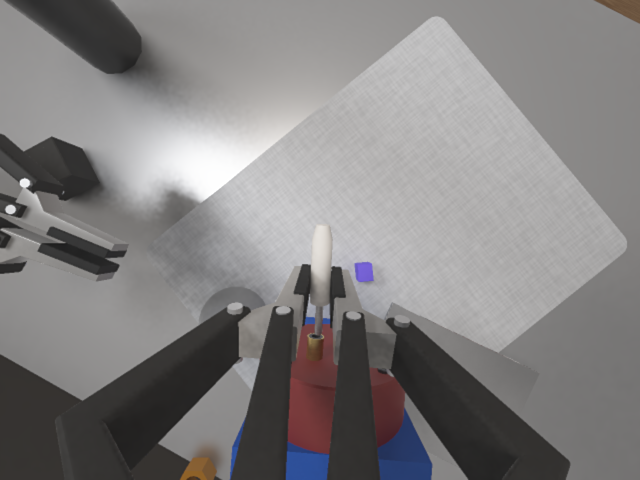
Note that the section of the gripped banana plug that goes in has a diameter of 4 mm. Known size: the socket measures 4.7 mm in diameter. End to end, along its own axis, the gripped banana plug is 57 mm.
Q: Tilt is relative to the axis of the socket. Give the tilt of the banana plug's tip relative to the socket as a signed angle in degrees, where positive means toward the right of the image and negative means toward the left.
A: +2°
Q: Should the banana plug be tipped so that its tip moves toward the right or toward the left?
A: Its tip should move toward the left.
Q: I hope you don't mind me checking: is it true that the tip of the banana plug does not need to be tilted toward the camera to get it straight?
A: No
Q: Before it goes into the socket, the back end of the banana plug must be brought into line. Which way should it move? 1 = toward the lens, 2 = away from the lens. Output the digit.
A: 2
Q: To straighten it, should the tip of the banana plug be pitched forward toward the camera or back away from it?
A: The tip should be pitched forward toward the camera.
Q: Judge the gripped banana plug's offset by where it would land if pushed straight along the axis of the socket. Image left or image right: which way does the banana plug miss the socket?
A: Image right
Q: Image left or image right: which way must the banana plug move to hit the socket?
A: Image left
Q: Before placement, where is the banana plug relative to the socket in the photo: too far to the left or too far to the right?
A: It's too far to the right.
